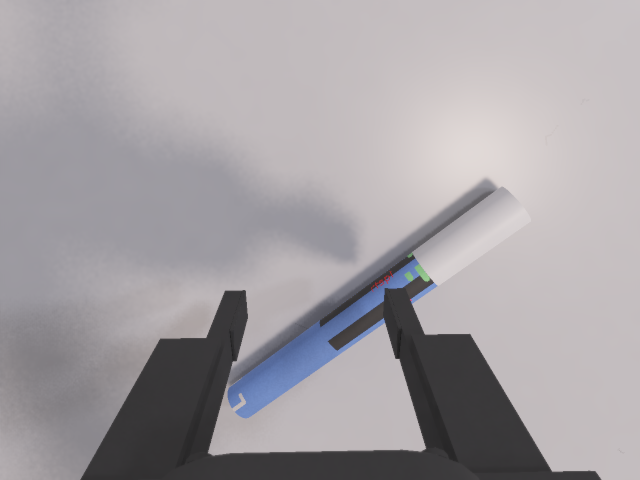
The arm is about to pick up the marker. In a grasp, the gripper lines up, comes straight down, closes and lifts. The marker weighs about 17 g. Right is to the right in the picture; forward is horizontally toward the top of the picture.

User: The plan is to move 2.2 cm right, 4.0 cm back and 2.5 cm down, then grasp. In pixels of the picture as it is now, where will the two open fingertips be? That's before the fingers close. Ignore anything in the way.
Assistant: (313, 353) and (419, 351)

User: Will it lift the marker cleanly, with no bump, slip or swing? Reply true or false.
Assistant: false

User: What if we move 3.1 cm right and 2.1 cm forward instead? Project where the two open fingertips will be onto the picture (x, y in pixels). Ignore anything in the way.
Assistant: (340, 245) and (485, 243)

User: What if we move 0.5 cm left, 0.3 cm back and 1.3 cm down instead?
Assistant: (238, 293) and (363, 291)

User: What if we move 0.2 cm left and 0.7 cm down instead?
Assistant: (245, 293) and (375, 291)

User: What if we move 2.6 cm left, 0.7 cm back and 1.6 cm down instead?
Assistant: (185, 296) and (306, 295)

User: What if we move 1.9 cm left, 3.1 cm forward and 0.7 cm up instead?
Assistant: (170, 226) and (328, 224)
